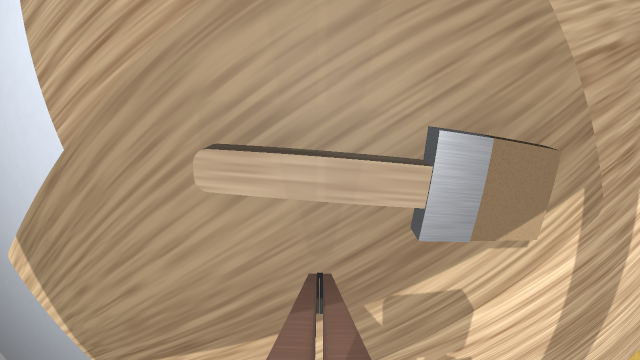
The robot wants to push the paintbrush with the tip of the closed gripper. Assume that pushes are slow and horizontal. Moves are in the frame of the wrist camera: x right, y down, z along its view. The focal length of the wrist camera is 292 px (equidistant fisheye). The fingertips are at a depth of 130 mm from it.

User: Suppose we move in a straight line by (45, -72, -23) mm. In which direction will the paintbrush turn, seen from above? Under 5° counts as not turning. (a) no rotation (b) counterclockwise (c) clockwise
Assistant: c

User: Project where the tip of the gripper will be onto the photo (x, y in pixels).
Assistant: (433, 113)

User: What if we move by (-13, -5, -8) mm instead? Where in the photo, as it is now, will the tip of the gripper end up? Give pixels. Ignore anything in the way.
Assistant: (290, 273)

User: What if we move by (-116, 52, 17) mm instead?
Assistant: (141, 330)

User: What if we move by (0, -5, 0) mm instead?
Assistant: (319, 269)

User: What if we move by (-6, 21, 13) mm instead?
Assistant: (308, 307)

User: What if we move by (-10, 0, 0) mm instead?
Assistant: (297, 279)
